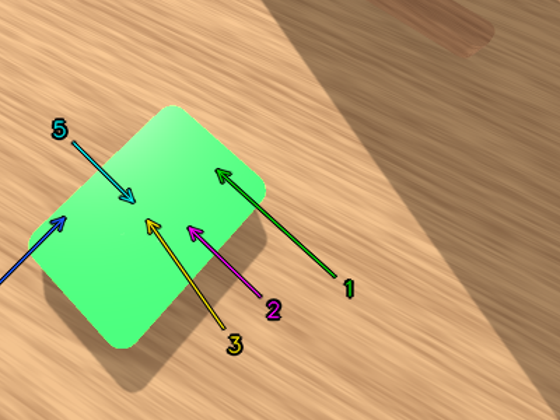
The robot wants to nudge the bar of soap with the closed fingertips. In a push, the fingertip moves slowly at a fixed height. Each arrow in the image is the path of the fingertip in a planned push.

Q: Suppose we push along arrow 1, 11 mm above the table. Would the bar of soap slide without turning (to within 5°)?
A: No
